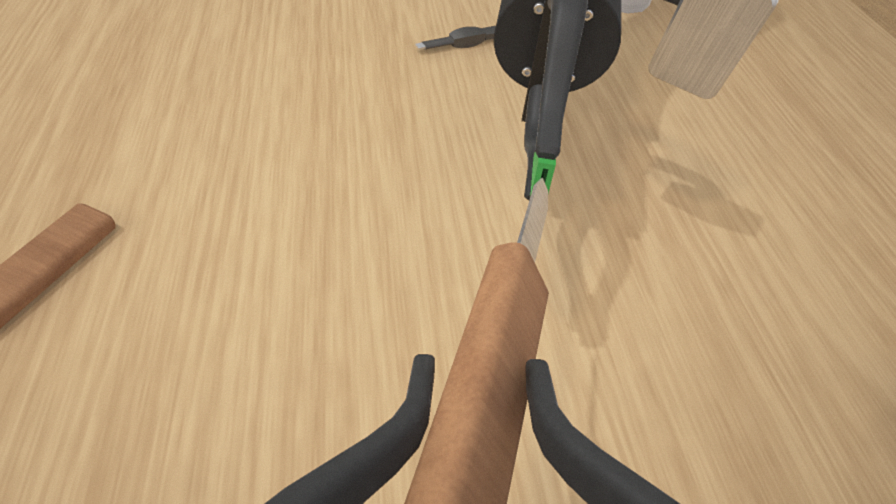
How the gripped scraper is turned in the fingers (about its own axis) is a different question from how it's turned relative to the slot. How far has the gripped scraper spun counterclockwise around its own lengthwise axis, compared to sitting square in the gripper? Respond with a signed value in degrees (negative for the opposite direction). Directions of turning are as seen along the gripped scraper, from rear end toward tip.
+28
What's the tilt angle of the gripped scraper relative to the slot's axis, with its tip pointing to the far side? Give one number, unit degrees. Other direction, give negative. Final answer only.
+1
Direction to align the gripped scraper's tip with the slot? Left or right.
Left
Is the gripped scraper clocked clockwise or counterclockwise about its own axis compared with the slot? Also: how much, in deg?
Counterclockwise, 32 degrees
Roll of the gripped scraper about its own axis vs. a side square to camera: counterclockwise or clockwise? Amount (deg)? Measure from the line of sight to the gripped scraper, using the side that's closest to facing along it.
Counterclockwise, 33 degrees
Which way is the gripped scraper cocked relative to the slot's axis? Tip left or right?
Right
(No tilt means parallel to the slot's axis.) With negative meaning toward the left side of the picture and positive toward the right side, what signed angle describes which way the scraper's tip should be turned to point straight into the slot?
-7°
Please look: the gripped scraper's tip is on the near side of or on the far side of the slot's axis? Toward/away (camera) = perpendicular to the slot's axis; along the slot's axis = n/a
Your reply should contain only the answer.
Near side
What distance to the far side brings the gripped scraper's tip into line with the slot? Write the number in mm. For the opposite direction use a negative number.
+3
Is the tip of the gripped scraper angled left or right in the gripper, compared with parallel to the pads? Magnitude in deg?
Right, 13 degrees
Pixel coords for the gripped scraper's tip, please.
(544, 184)
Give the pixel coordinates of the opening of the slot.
(542, 181)
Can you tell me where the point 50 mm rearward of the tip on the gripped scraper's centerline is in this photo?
(519, 277)
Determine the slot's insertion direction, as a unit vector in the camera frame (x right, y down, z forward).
[0.17, -0.66, 0.73]
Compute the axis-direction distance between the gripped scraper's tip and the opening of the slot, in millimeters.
6 mm
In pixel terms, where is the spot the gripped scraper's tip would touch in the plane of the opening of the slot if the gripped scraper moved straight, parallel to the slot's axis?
(544, 175)
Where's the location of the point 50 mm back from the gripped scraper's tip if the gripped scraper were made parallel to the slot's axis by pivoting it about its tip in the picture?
(539, 282)
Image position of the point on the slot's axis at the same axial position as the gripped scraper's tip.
(542, 191)
